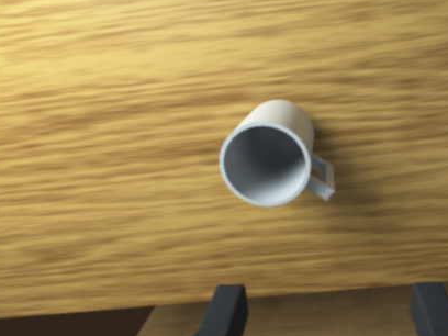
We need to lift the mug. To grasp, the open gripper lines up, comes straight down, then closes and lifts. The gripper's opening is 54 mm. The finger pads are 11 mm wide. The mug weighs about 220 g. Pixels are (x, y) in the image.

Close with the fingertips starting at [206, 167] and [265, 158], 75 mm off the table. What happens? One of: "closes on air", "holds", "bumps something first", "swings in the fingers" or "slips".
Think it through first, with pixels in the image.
Way in: clear.
The fingers overlap it by 22 mm from their tips.
Width at the pads: 4 mm
Once gripped, the pads press on it head-on.
Weight: about 220 g
Center of mass: [280, 148], 40 mm horizontally from the middle of where it's gripped
The pads can hold that.
Answer: holds
